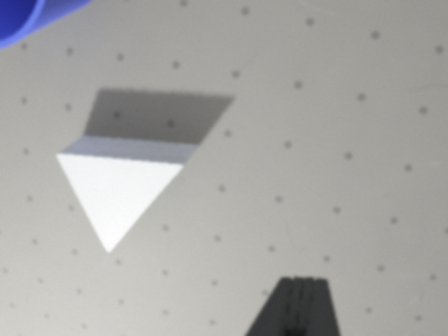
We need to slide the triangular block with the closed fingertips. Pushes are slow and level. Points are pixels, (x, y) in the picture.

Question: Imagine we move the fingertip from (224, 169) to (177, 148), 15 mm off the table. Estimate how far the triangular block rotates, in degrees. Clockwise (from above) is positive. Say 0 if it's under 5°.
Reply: -16
